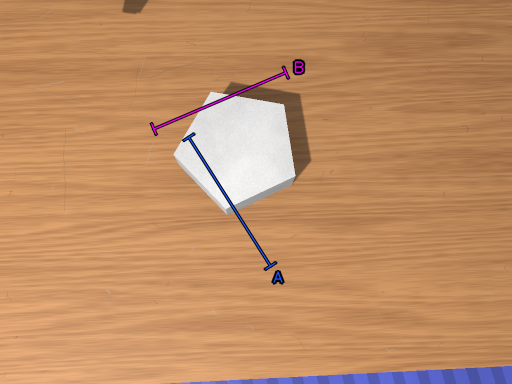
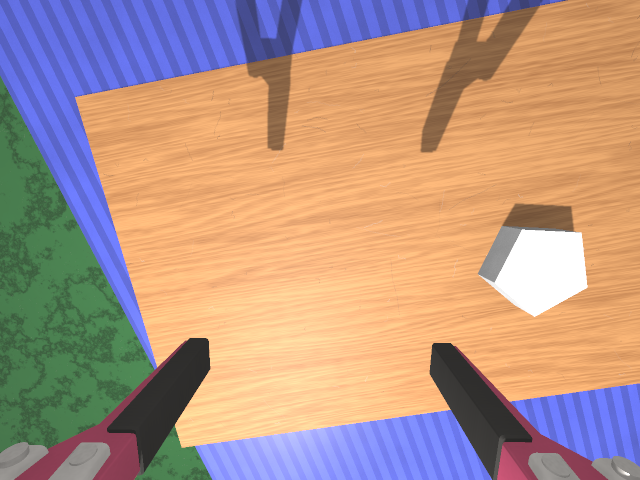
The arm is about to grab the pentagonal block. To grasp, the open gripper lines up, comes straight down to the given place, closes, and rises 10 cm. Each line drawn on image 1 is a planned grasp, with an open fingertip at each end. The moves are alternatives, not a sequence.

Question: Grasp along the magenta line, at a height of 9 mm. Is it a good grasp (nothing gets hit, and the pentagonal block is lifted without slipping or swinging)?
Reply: No

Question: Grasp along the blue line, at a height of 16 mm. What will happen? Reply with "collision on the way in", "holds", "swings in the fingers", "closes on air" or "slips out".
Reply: collision on the way in
